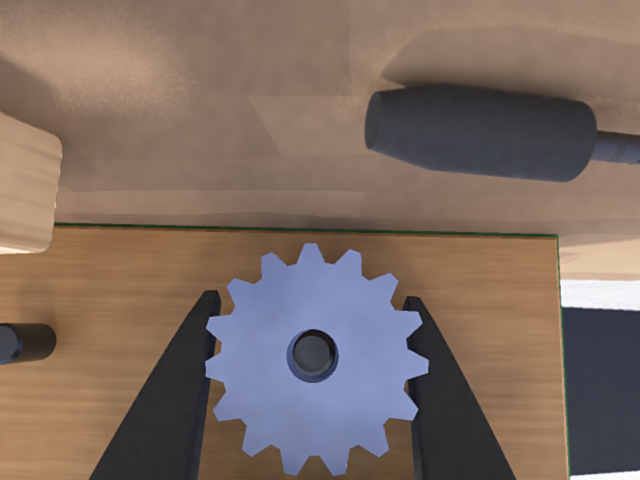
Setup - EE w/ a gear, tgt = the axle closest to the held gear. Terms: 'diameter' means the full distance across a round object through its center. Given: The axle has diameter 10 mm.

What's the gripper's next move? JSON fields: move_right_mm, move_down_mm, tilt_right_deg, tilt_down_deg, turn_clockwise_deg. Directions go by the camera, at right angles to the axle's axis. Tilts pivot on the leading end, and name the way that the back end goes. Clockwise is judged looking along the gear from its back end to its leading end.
{"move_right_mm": -1.3, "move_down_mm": 0.3, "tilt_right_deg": 4, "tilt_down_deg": 0, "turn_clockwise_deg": 0}
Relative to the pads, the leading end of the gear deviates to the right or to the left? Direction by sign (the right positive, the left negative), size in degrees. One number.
7
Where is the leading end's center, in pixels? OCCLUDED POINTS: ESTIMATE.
(316, 353)
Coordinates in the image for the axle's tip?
(311, 354)
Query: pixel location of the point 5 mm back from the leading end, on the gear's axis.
(314, 355)
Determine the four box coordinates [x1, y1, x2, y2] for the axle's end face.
[294, 336, 329, 372]
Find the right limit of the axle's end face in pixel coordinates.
(329, 354)
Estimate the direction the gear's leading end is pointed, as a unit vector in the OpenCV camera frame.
[0.10, 0.17, 0.98]
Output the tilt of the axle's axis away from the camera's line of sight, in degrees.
4°
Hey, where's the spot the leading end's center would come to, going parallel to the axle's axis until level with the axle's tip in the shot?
(317, 352)
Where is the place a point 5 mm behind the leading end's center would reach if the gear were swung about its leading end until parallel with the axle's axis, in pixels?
(315, 355)
